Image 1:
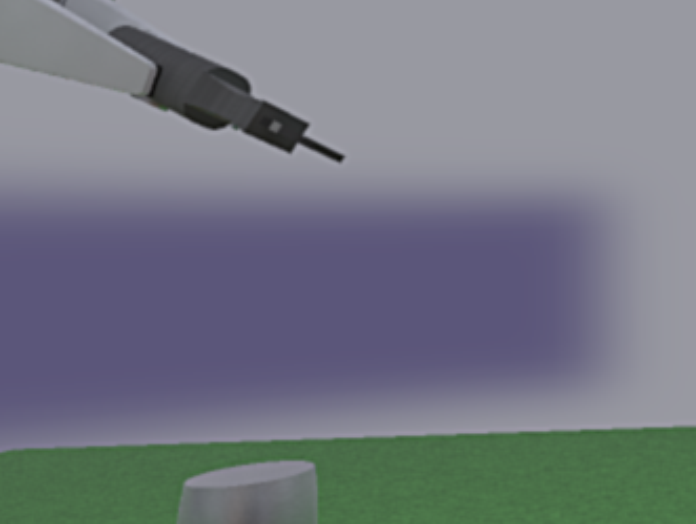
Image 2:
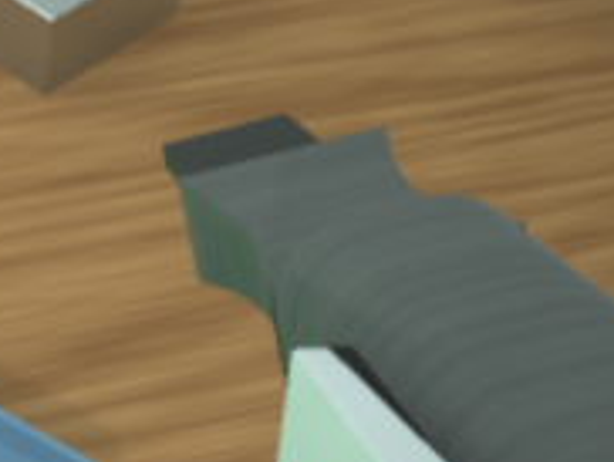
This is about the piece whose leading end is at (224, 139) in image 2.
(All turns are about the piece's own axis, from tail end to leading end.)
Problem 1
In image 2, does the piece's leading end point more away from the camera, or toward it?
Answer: Away
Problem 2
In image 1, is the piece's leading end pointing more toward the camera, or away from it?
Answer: Toward
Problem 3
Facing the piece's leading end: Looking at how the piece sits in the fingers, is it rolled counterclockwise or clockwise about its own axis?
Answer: Clockwise
